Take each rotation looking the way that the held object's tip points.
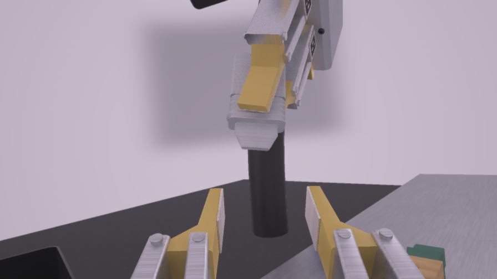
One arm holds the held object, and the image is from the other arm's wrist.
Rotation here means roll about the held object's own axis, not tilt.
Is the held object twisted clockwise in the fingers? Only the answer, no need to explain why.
No
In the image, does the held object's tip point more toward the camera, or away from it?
Toward
